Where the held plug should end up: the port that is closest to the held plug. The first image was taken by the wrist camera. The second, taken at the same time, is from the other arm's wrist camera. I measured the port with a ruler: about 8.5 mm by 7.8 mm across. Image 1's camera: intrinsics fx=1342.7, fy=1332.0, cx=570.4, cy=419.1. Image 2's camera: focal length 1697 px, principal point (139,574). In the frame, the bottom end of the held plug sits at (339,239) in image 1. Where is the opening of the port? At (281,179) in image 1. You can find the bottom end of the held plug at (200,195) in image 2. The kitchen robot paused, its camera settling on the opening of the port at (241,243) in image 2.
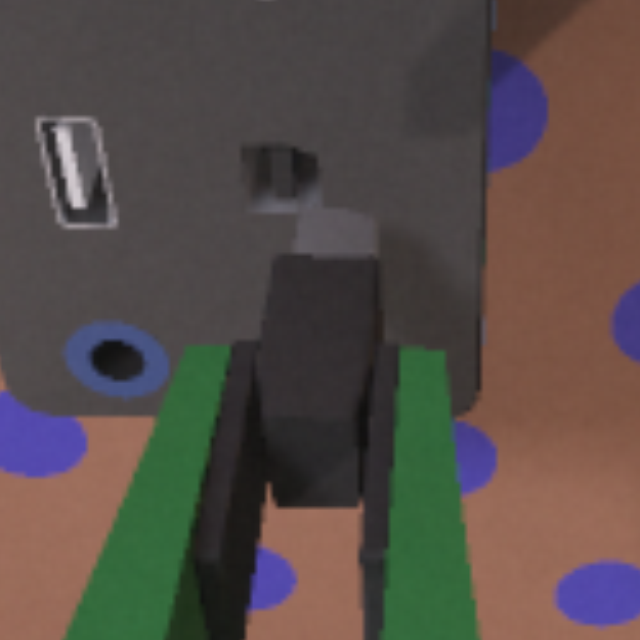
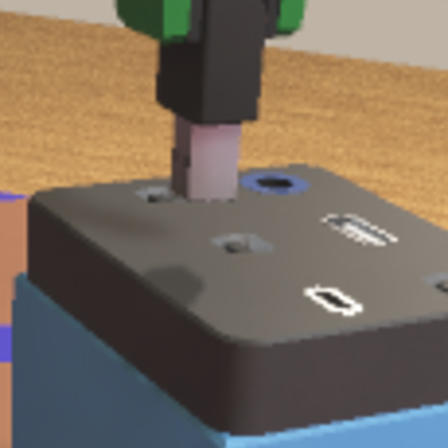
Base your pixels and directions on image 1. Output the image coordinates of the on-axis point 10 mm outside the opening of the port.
(271,235)
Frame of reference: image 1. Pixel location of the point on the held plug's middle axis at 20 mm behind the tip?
(324,367)
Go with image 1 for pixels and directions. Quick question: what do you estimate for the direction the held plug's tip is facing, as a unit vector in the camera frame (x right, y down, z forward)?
[-0.06, -0.69, 0.73]
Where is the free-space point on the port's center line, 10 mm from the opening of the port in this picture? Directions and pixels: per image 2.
(246,177)
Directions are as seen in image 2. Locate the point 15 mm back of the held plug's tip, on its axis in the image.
(207,91)
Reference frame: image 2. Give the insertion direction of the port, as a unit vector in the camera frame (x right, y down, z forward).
[-0.05, 0.87, 0.49]
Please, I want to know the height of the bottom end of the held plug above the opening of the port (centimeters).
0.74
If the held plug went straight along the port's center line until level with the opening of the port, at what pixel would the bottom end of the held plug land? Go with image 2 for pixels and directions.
(197,243)
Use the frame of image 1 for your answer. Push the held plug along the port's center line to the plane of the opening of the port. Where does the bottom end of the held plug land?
(344,198)
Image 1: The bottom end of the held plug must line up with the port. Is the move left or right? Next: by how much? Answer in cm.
0.67 cm left
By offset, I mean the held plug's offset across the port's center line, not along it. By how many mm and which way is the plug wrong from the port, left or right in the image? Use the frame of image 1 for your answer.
6.7 mm right
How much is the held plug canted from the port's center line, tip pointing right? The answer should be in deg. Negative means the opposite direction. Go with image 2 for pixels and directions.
0.0
